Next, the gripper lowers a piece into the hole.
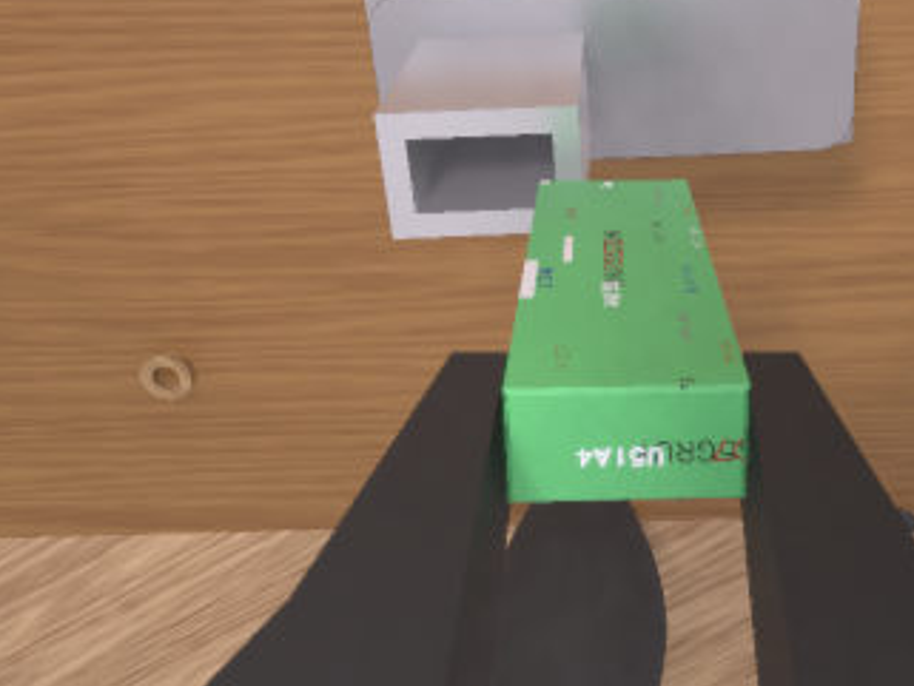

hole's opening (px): (482, 174)
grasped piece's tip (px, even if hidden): (613, 217)
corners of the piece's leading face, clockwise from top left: (542, 183), (682, 182), (681, 249), (545, 251)
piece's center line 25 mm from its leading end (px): (616, 267)
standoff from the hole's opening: 9 mm
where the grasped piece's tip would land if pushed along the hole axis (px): (613, 197)
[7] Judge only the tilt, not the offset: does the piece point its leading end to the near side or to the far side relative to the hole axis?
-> far side
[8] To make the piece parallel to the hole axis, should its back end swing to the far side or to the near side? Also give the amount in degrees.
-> 6 deg to the far side
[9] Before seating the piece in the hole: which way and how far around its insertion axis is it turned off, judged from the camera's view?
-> clockwise 2°
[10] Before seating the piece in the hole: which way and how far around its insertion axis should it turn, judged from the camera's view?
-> counterclockwise 2°
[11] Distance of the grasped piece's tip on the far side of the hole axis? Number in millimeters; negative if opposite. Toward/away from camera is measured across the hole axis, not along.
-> 1
